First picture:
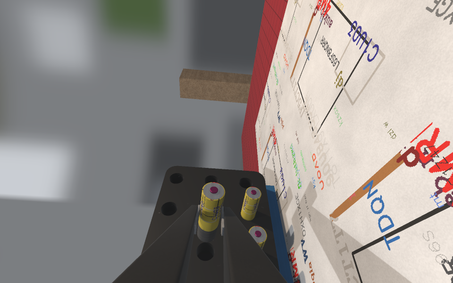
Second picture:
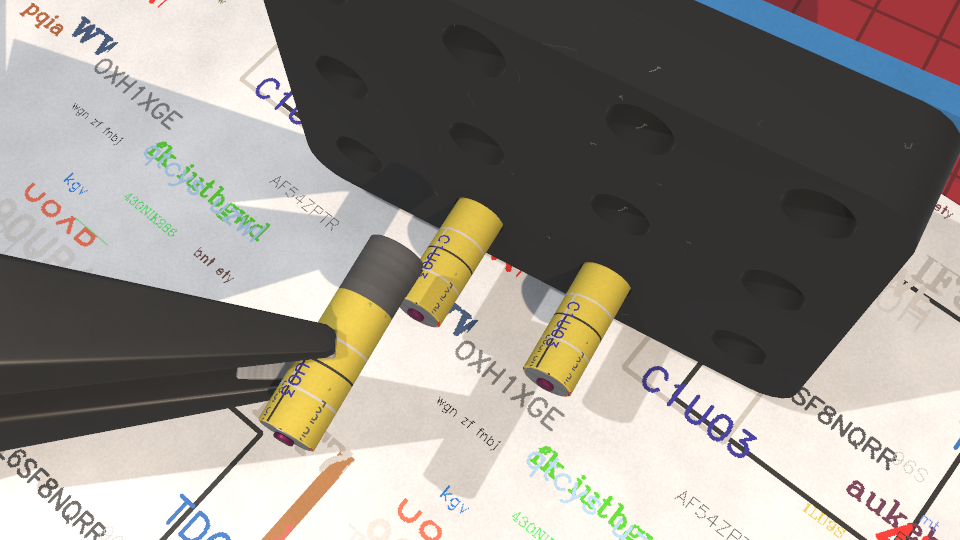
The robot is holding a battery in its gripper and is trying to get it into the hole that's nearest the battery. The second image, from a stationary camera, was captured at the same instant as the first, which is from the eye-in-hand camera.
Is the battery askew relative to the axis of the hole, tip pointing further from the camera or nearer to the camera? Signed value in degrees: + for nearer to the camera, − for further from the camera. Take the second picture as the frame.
+3

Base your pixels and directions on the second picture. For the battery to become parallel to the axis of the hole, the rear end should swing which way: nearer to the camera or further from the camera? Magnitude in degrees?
nearer, 3 degrees

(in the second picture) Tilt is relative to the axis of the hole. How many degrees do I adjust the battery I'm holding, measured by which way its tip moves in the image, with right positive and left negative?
2°

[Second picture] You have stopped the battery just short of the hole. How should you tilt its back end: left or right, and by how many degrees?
Left, 2°
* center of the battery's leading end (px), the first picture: (206, 233)
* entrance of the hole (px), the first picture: (205, 251)
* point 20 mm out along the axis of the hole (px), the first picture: (206, 239)
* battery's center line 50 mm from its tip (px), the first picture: (213, 190)
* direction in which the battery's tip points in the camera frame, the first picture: [-0.14, 0.78, 0.61]
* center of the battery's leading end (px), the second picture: (397, 250)
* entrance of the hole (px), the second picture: (476, 144)
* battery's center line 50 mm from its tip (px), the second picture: (285, 436)
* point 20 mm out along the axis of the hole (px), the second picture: (435, 207)
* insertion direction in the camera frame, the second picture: [0.50, -0.80, 0.34]
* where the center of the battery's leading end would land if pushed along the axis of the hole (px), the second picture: (470, 140)
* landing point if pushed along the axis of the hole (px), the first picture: (205, 253)

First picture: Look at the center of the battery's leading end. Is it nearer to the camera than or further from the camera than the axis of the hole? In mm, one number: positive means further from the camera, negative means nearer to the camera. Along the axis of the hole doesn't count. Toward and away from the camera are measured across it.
-1.9

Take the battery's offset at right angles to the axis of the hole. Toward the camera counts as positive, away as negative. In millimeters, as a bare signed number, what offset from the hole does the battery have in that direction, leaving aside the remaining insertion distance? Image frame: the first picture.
1.9

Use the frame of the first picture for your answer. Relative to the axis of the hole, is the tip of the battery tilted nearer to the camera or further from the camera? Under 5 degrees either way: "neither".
neither
